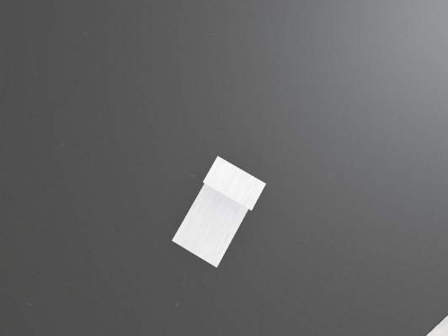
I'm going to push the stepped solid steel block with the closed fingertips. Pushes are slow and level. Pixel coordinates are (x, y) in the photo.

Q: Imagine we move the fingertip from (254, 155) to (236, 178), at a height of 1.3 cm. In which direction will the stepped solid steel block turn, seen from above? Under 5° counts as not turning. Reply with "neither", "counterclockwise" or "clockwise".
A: neither
